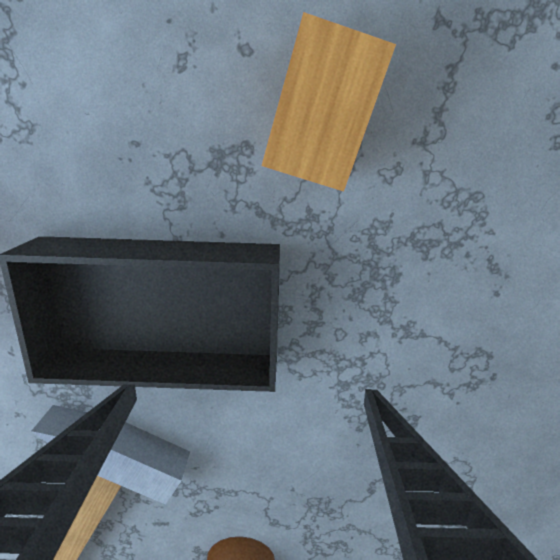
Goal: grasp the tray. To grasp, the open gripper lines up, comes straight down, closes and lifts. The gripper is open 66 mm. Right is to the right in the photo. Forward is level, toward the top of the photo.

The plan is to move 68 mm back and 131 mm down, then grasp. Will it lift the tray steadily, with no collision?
Yes.
